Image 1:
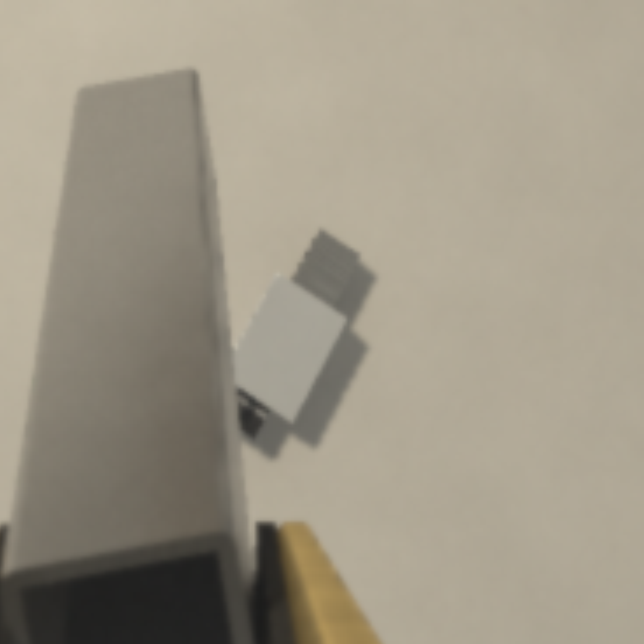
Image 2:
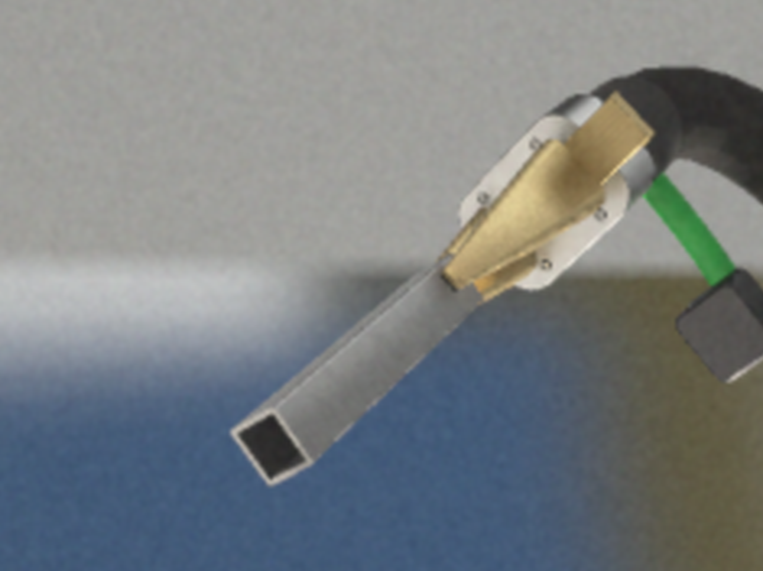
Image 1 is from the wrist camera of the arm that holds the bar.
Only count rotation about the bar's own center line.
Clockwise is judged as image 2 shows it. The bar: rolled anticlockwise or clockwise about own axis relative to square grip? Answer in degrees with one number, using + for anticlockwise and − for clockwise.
-11.8
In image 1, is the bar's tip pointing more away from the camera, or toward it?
Away
